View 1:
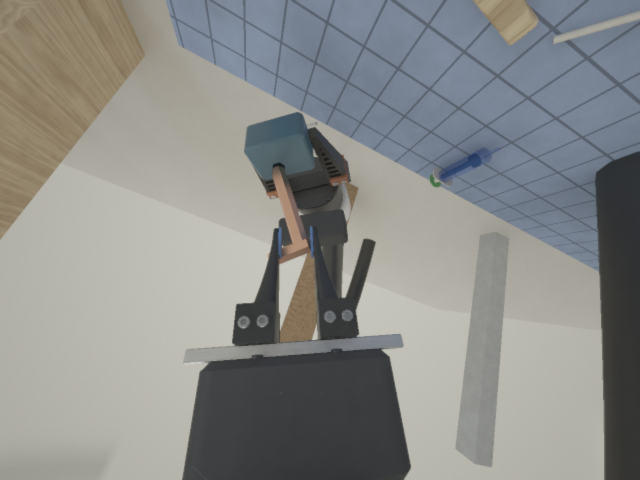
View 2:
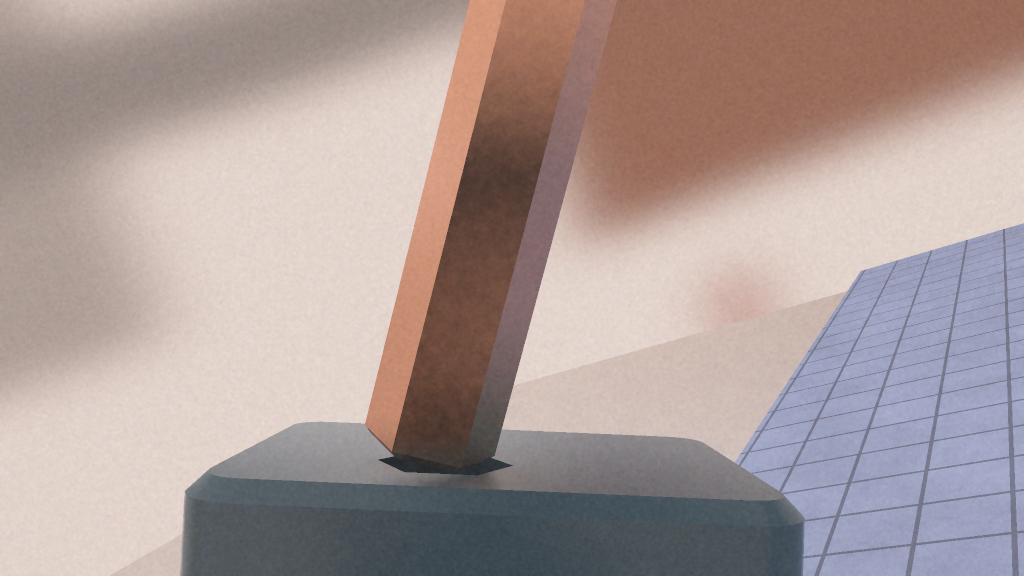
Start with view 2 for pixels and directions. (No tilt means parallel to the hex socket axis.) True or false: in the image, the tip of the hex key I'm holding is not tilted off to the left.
False
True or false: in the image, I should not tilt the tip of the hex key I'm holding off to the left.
True
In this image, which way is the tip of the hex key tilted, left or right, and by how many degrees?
Left, 11 degrees
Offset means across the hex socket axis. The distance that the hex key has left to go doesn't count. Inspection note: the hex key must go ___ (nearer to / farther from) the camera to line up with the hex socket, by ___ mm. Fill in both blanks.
Farther from, 0.7 mm
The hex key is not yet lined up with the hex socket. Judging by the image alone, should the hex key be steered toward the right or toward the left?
Toward the right
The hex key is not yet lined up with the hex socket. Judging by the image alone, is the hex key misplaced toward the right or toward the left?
Toward the left
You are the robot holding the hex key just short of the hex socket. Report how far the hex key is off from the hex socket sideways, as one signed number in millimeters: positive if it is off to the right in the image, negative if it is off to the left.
-1.3 mm
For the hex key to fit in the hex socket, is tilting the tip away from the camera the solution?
No
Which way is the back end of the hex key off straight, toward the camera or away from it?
Toward the camera, by 10°.
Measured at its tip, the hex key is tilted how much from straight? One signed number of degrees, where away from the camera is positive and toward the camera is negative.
+10°
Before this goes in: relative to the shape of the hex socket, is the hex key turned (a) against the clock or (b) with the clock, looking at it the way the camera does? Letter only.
a
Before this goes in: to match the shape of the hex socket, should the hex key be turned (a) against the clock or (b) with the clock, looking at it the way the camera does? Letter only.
b
